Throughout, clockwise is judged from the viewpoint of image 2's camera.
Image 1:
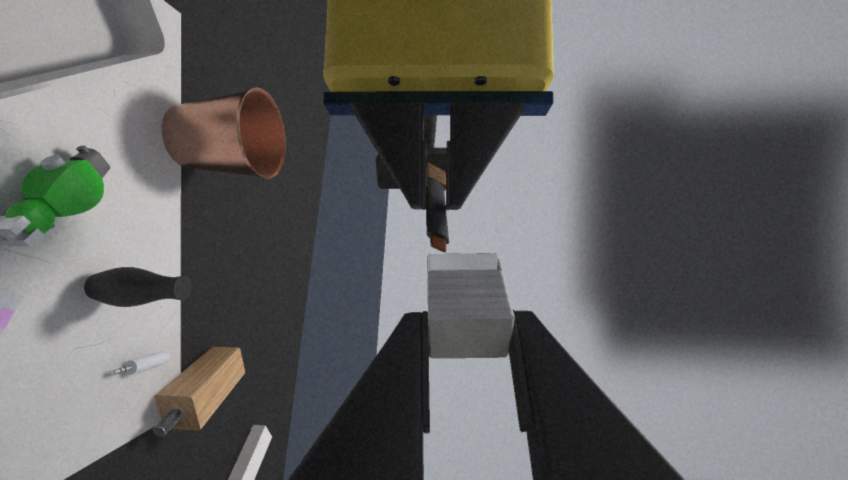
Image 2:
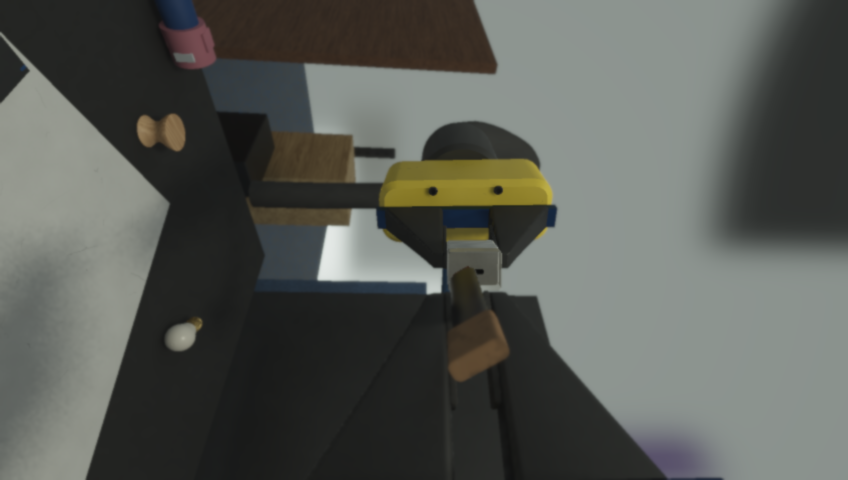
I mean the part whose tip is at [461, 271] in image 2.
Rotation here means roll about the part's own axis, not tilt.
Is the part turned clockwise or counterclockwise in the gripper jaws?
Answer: counterclockwise

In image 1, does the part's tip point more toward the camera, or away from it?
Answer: toward
